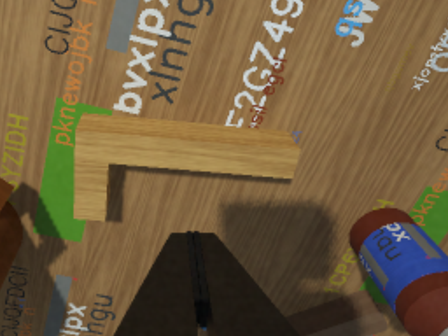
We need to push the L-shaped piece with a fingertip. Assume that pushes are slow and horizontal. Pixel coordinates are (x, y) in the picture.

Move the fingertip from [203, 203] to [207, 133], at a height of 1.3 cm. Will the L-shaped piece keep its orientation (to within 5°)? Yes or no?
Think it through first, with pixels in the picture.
In the picture, it goes mostly up.
The center of mass is at [161, 154].
The push's line passes right of the center of mass.
Pushing up, right of the center of mass, turns it counterclockwise.
Answer: No
